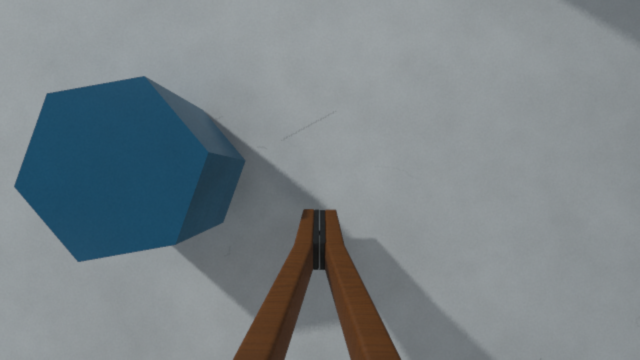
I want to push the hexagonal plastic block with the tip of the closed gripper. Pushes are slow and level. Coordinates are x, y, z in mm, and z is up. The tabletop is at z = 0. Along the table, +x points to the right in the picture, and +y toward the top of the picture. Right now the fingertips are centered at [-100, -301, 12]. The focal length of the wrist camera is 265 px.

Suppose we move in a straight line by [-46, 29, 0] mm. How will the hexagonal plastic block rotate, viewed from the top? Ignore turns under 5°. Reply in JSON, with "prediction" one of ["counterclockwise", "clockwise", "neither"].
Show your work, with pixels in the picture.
The push goes from [319, 222] to [217, 158].
In the picture, it goes mostly left.
The center of mass is at [152, 171]. Projected to the push's height, it's at [167, 171].
The push's line passes above the center of mass.
Pushing left, above the center of mass, turns it counterclockwise.
Answer: {"prediction": "counterclockwise"}
